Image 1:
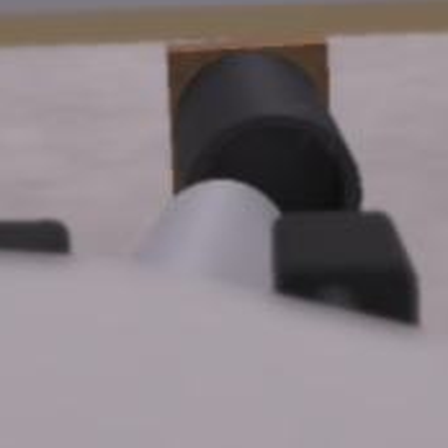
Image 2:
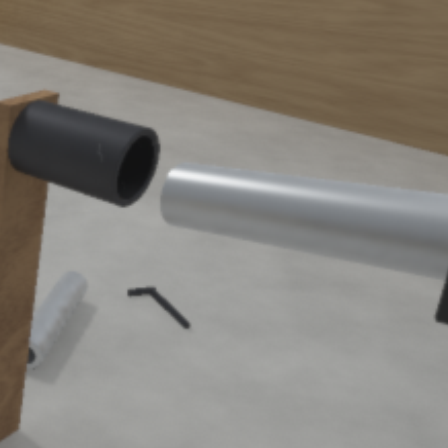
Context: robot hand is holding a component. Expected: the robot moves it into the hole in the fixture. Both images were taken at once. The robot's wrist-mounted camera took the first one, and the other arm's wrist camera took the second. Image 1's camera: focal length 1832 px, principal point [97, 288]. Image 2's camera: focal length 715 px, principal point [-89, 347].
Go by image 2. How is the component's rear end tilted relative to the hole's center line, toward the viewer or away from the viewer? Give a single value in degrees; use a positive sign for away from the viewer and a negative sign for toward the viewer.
-9
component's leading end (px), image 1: [220, 248]

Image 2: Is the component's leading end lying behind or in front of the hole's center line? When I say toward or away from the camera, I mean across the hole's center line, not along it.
in front
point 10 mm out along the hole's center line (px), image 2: [166, 177]
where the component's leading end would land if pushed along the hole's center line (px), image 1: [211, 205]
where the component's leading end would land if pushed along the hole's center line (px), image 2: [120, 175]

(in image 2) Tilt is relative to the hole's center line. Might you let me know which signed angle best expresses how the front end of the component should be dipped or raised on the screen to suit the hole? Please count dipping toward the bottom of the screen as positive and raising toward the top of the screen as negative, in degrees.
-7°

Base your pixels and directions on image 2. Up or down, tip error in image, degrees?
Down 7°
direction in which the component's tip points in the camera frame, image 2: [-0.57, -0.30, 0.76]
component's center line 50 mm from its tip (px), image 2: [366, 224]

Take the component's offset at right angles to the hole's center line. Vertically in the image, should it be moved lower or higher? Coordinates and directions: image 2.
Higher
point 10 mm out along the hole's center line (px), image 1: [280, 220]
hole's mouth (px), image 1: [274, 199]
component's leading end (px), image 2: [180, 194]
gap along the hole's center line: 19.8 mm
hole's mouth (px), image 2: [137, 168]

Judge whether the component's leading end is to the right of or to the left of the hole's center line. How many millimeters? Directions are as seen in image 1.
left, 8.5 mm

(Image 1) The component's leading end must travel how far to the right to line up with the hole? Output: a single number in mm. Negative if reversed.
8.5
